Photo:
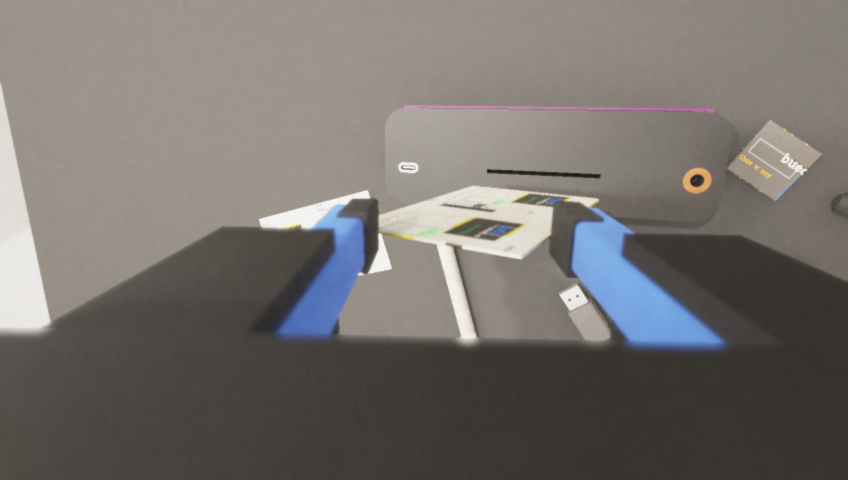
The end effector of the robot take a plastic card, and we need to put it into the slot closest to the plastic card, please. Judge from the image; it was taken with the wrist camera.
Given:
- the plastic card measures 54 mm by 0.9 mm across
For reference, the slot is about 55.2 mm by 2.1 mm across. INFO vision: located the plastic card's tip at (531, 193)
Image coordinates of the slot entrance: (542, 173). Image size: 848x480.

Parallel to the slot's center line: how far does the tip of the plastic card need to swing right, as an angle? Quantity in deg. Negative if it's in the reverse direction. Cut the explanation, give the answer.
-16
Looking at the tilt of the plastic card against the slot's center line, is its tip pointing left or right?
Right
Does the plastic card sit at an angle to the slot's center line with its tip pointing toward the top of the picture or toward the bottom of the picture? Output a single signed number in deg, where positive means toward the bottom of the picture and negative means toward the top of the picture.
0
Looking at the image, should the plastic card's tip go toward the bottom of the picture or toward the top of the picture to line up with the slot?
Up
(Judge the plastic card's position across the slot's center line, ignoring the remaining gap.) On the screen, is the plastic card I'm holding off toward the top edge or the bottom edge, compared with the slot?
bottom
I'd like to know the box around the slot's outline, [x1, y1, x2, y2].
[487, 169, 600, 178]
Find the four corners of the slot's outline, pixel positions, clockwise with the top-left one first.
(487, 169), (600, 174), (599, 178), (487, 173)
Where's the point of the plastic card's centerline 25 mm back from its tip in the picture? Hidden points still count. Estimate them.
(509, 202)
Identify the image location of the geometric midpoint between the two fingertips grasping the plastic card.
(464, 226)
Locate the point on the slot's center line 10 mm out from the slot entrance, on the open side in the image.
(541, 176)
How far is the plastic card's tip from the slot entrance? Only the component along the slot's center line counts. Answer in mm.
Can't tell exactly from nearly end-on: probably 23 to 49 mm. A look from the side would help.
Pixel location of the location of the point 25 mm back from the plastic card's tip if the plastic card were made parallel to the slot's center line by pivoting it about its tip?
(527, 204)
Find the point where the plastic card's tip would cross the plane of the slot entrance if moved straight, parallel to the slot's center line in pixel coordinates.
(536, 178)
